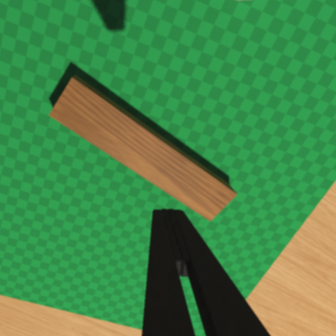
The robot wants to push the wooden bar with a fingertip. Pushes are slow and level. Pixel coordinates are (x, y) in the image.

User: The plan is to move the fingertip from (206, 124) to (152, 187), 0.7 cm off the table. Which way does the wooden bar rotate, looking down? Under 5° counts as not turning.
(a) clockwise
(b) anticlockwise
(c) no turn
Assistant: a
